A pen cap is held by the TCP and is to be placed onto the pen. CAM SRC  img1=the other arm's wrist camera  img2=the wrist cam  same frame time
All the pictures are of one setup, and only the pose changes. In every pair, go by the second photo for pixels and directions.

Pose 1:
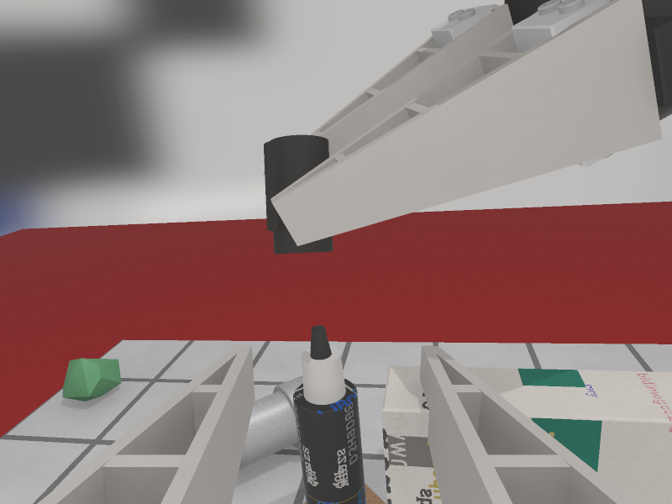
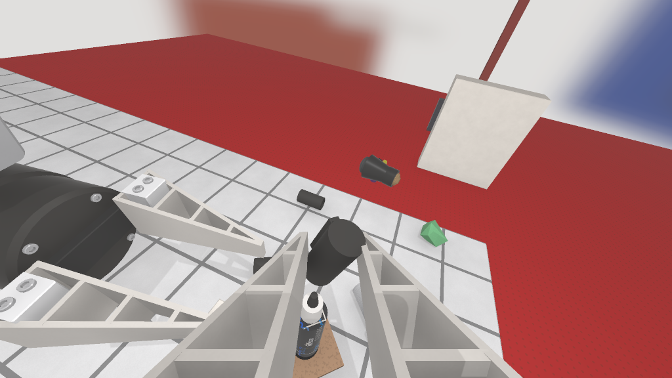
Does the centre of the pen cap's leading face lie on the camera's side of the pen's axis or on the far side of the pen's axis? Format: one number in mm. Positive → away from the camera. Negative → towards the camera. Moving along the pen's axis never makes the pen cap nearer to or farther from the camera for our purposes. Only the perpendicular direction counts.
2.0
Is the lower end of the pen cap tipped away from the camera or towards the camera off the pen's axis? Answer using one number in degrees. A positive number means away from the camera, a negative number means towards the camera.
4

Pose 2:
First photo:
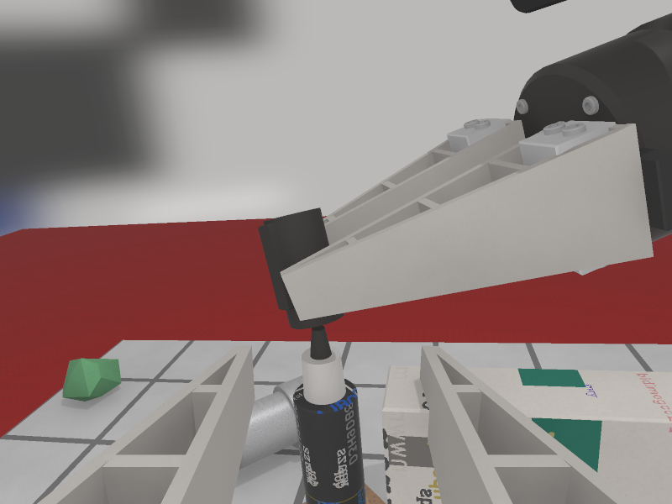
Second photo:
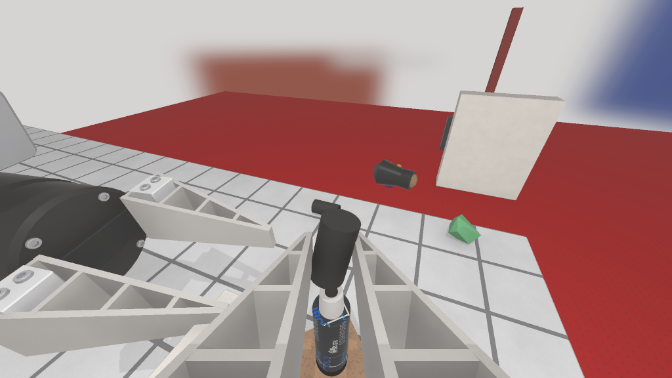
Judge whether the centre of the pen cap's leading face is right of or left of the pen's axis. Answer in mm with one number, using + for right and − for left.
-2.3
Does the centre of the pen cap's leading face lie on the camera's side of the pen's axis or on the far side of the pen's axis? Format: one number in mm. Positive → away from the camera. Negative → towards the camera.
0.2
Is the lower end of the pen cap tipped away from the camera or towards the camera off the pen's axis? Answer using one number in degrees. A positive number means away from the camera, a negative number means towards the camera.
-6

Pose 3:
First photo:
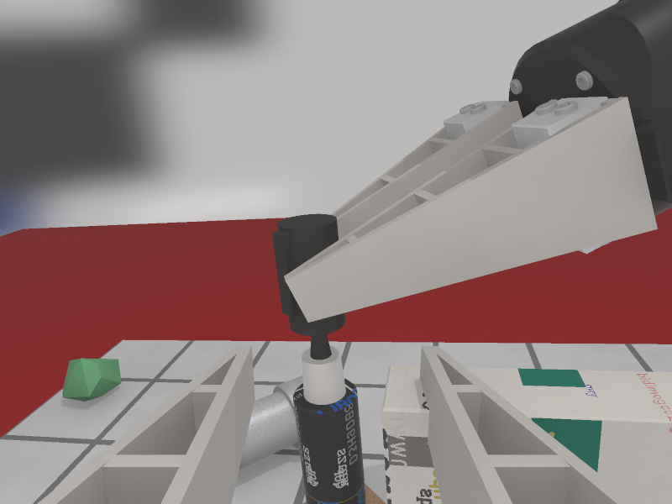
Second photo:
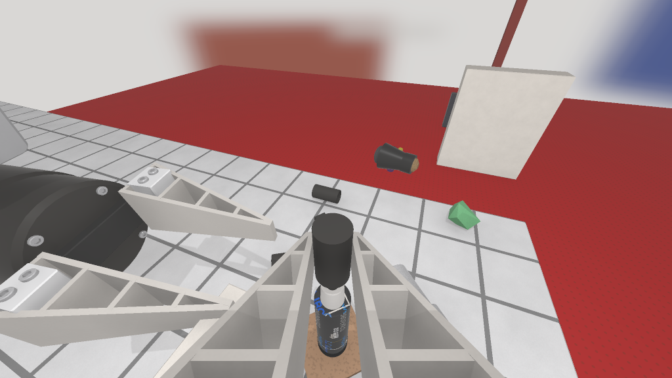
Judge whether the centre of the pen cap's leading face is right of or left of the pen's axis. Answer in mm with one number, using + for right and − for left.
0.0
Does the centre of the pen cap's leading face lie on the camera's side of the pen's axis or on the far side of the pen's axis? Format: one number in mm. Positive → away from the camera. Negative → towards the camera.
0.0
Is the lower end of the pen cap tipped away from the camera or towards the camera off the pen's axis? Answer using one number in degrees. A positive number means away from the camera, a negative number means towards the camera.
0

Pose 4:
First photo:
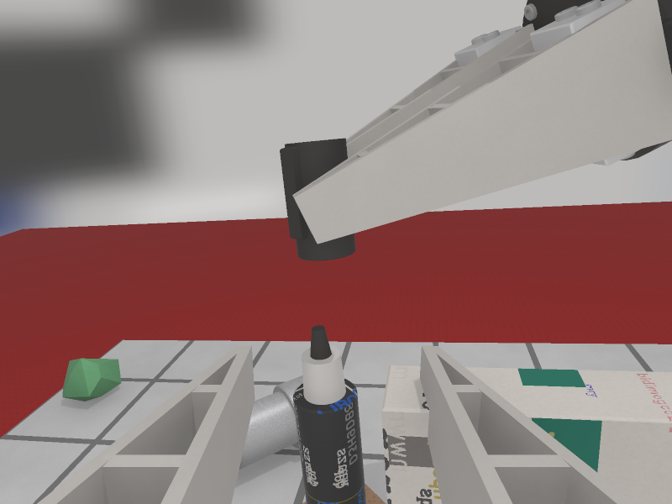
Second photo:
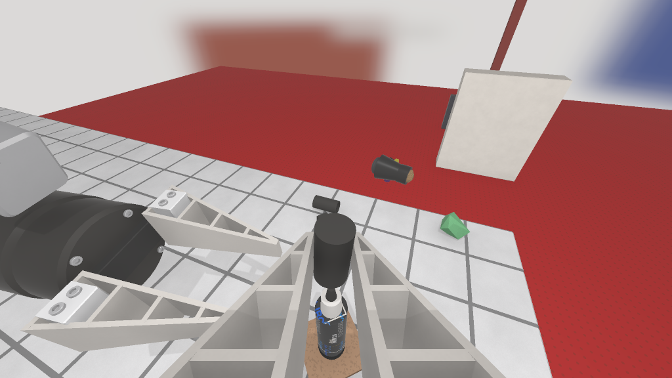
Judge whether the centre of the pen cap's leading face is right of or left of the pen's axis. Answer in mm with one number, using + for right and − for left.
-0.2
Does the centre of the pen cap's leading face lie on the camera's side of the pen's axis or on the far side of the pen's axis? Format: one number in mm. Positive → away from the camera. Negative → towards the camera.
-5.0
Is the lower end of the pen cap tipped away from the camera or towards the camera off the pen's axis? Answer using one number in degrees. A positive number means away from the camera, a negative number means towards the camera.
0

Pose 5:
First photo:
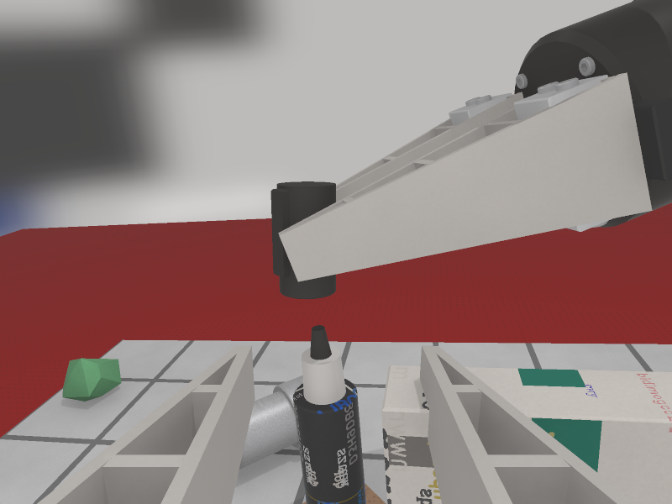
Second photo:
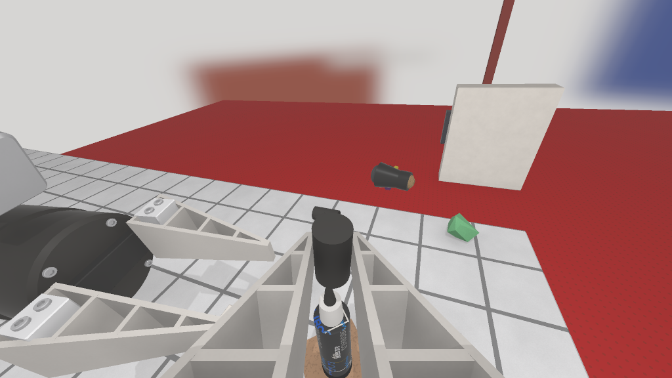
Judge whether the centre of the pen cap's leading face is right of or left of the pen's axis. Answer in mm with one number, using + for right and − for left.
2.9
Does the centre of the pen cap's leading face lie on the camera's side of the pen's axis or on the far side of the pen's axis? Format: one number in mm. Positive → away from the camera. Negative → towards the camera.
1.4
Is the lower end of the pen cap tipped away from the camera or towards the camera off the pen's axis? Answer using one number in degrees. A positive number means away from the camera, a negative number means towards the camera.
6
